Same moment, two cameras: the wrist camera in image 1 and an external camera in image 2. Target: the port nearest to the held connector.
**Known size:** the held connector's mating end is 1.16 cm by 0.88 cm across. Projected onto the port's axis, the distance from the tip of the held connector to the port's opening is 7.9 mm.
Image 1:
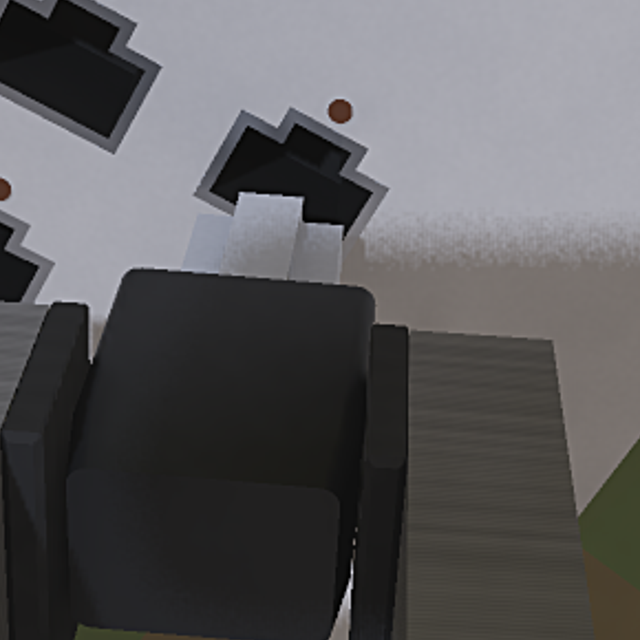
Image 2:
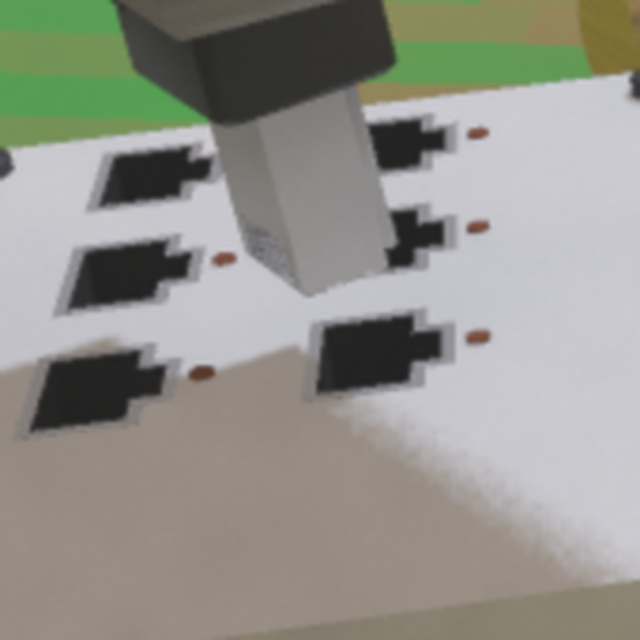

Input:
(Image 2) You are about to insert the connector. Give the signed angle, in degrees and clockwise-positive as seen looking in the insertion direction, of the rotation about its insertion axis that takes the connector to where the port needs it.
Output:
+26°

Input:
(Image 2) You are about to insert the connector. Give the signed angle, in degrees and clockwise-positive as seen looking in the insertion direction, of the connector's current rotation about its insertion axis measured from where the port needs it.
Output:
-26°

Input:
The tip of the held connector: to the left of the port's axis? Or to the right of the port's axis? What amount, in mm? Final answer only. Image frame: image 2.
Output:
Left, 2 mm

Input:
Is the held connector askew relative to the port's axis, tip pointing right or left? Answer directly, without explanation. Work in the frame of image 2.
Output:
Right

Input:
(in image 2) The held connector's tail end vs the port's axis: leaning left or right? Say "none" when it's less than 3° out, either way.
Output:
Left

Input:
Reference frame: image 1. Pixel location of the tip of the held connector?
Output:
(269, 253)

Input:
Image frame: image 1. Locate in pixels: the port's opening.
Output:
(291, 191)

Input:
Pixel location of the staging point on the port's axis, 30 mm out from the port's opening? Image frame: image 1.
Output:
(262, 371)

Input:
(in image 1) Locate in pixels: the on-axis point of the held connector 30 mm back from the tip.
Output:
(220, 477)

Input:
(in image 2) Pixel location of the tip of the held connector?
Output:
(316, 262)

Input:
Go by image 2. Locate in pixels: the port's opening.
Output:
(366, 354)

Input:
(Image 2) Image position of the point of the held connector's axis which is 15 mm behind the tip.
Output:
(265, 72)

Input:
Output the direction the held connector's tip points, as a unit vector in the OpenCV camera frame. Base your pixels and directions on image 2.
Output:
[0.14, 0.87, 0.47]

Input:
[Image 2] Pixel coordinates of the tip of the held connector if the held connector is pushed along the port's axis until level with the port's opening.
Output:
(335, 357)

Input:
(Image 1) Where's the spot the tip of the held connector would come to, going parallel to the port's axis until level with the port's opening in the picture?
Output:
(276, 212)

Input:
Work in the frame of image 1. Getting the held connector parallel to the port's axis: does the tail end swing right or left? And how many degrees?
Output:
Right, 1°

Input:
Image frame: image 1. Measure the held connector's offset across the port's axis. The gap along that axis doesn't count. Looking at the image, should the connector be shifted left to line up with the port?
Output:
No

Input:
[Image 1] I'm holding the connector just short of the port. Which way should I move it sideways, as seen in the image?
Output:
Right.
